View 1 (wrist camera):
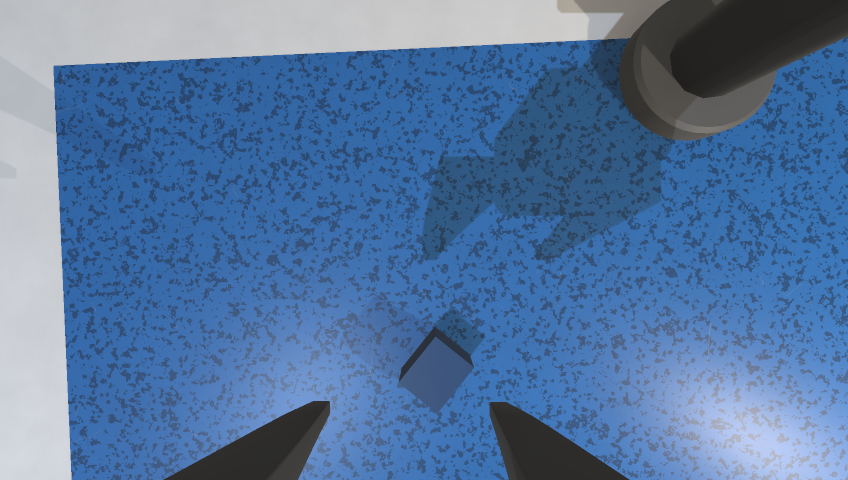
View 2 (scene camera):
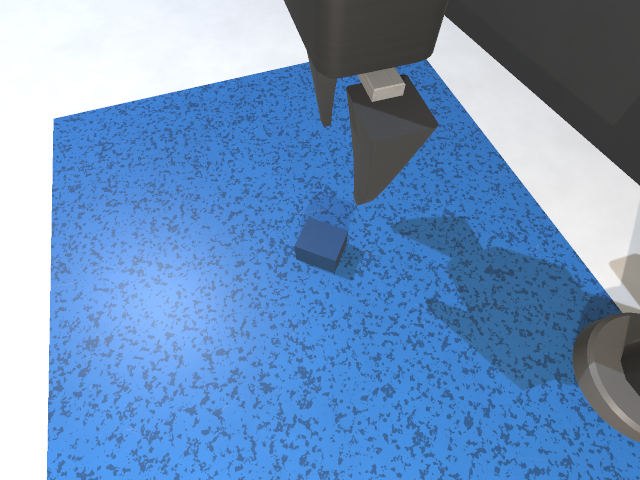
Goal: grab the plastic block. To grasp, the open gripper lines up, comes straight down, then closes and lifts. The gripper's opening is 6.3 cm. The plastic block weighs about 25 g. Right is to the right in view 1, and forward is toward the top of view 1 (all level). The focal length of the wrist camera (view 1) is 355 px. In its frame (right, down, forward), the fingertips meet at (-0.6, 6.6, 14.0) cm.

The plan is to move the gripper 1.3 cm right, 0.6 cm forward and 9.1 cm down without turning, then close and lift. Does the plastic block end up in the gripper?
No.

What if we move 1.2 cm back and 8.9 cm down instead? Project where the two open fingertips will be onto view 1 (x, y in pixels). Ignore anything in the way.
(368, 360) and (465, 360)

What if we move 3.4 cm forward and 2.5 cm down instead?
(345, 309) and (480, 309)

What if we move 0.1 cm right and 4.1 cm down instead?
(354, 369) and (478, 369)

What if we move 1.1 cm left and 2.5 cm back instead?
(303, 470) and (462, 471)
